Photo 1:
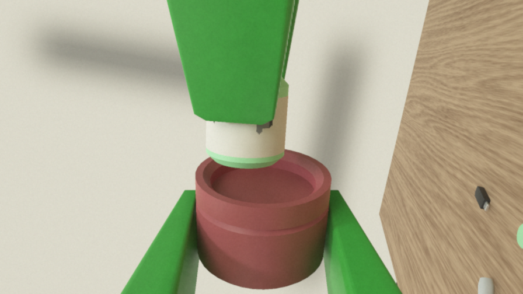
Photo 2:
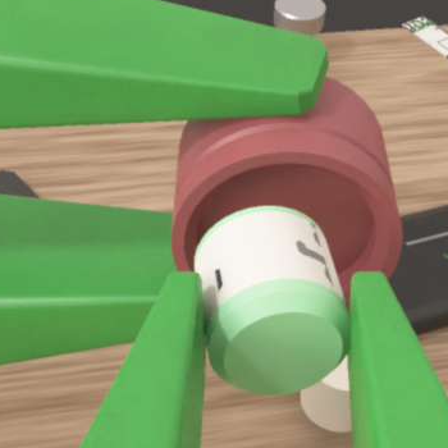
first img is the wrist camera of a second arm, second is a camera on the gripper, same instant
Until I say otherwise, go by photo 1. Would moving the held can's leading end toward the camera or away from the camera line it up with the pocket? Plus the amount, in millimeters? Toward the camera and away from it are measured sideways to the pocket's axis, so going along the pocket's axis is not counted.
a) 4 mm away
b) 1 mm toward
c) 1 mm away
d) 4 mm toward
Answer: a
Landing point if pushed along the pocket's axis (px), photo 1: (244, 179)
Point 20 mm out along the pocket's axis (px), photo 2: (291, 334)
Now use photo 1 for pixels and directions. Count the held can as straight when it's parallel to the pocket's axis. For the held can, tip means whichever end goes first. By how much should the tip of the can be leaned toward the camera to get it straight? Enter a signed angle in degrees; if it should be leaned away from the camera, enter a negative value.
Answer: -7.8°
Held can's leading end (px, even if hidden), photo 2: (259, 250)
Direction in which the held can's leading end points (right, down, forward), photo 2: [-0.15, -0.63, 0.76]
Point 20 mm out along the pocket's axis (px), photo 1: (265, 104)
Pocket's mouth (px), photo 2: (286, 246)
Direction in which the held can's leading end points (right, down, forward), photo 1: [-0.05, 0.96, 0.26]
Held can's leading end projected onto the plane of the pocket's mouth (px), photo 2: (258, 225)
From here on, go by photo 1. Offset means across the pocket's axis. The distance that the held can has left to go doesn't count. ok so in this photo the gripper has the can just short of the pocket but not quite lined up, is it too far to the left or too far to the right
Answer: too far to the left
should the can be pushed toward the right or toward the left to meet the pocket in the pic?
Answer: toward the right
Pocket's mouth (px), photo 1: (263, 173)
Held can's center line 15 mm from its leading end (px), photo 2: (274, 318)
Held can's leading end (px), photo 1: (244, 158)
